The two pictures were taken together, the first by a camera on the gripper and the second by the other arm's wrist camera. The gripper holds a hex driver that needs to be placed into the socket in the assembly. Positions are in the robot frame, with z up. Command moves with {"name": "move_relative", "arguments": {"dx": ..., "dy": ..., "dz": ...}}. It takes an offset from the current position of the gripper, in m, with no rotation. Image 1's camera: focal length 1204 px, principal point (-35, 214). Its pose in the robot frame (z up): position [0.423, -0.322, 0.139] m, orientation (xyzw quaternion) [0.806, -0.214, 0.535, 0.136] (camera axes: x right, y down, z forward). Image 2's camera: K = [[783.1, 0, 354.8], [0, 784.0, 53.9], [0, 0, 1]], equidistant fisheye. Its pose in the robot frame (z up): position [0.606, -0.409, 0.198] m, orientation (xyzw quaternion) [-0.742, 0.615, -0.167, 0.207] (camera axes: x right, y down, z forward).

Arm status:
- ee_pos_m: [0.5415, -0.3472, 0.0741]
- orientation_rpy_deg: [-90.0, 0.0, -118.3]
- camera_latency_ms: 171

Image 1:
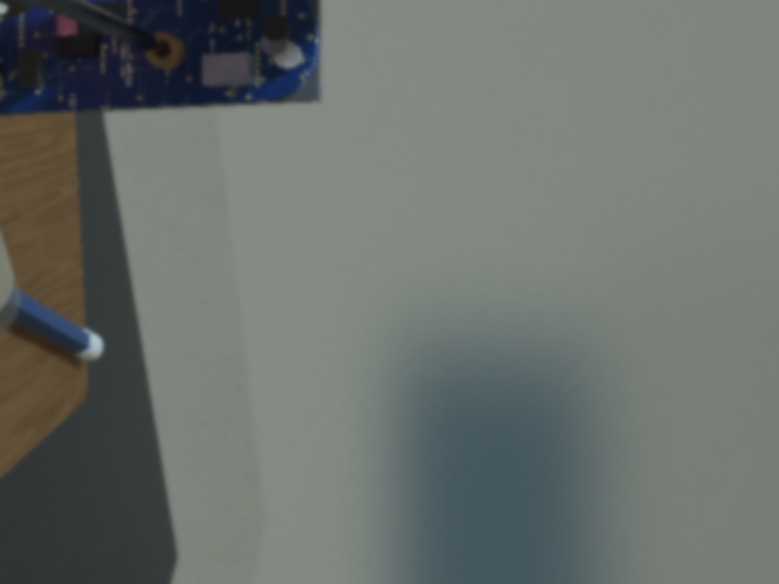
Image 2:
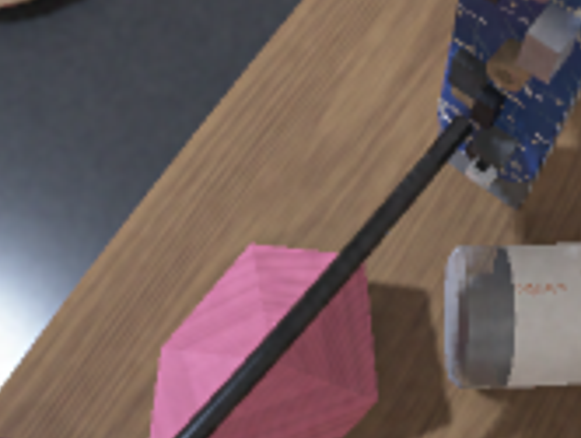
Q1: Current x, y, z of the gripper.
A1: [0.5415, -0.3472, 0.0741]

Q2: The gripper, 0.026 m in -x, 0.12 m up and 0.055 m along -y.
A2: {"name": "move_relative", "arguments": {"dx": -0.0260, "dy": -0.0550, "dz": 0.1200}}
